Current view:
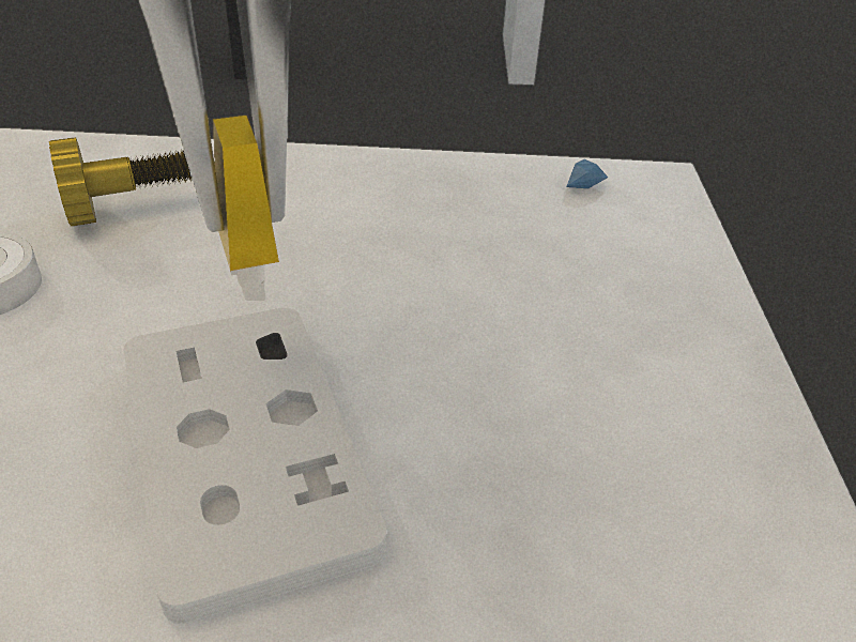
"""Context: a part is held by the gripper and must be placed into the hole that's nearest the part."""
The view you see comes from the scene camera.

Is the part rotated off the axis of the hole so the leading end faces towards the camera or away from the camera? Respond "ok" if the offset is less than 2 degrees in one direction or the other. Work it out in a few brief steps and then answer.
If it were straight, the part would be seen about 53° from end-on
It's seen about 46° from end-on
Its tail end leans 53 - 46 = 7° towards the camera, so its leading end points away from the camera
Final answer: away
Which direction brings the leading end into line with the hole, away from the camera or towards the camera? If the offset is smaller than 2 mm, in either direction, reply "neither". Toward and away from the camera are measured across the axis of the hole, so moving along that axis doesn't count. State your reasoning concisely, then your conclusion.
Leading end at [252, 289], hole at [270, 347]
Gap along the axis ≈ 26.0 mm
Pushed straight in, it lands at [259, 346]
Its miss has a component of 2.0 px away from the camera
Scale that way ≈ 1.78 px/mm
Offset = 2.0 / 1.78 = 1.1 mm
Final answer: neither
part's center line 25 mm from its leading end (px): [246, 234]
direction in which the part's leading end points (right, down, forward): [-0.08, 0.69, 0.72]
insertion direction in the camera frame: [-0.04, 0.77, 0.63]
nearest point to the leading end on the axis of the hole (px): [264, 290]
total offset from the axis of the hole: 4.2 mm
